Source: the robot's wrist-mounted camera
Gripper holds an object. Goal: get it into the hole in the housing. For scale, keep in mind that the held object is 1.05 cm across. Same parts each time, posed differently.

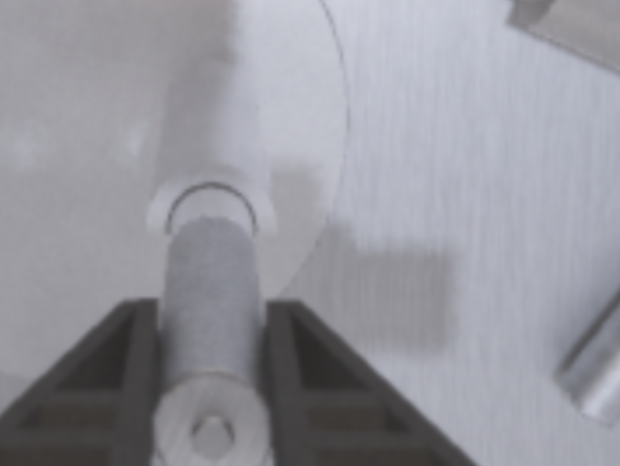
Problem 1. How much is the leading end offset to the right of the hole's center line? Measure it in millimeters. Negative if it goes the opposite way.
0.0
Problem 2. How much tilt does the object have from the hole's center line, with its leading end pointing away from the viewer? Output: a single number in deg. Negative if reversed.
0
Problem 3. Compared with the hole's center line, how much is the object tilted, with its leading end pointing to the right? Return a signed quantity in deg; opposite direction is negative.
0
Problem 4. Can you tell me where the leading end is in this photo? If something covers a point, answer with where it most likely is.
(211, 228)
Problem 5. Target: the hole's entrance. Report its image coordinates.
(211, 227)

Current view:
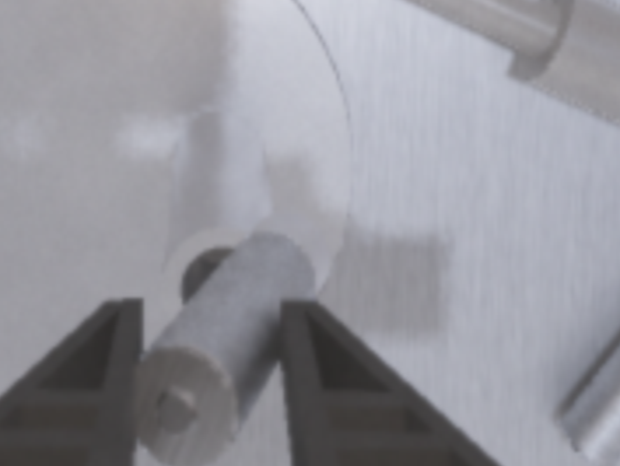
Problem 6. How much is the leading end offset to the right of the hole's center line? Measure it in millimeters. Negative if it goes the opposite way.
8.6
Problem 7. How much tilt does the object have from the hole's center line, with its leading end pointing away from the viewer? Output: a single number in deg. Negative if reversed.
7
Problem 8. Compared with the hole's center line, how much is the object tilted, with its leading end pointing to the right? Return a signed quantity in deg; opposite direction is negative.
16
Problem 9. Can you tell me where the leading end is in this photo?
(288, 254)
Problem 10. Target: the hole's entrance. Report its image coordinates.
(223, 290)

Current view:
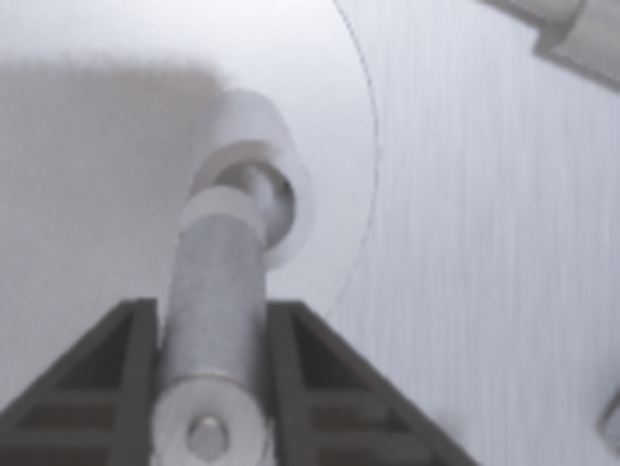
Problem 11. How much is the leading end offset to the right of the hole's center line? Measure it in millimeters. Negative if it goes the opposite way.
-3.7
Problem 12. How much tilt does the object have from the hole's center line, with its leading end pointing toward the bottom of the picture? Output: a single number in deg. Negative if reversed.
-9
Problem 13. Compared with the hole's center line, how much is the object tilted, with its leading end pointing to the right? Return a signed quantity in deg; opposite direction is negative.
2
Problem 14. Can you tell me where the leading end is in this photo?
(222, 226)
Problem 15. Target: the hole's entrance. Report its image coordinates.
(251, 206)

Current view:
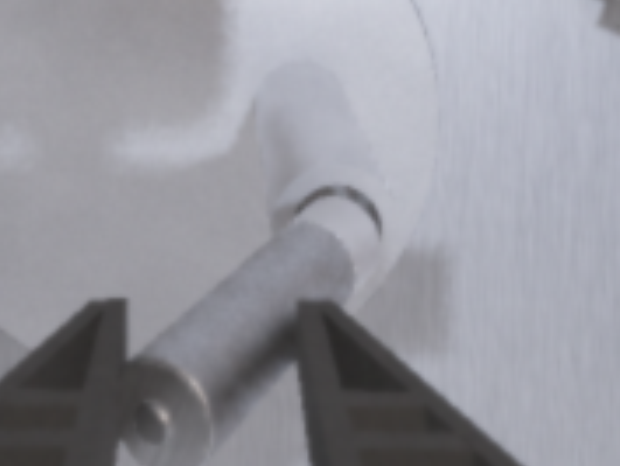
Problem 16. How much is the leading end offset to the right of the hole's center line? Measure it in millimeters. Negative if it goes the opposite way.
0.2
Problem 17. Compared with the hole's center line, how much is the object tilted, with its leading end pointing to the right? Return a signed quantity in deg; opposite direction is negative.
27
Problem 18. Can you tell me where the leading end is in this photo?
(340, 238)
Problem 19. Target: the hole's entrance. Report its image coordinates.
(336, 230)

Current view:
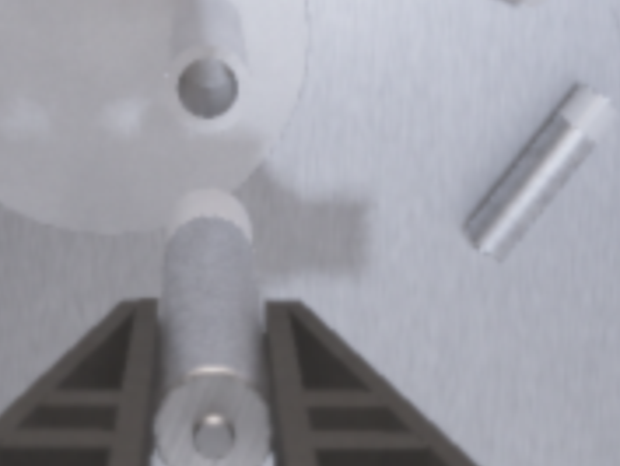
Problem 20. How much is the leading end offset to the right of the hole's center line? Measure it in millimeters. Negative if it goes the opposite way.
-0.1
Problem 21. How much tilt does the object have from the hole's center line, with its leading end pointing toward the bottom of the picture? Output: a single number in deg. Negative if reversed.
0
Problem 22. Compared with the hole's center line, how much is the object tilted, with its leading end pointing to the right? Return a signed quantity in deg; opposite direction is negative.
0
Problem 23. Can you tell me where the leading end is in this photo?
(208, 229)
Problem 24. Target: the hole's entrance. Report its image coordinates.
(207, 88)
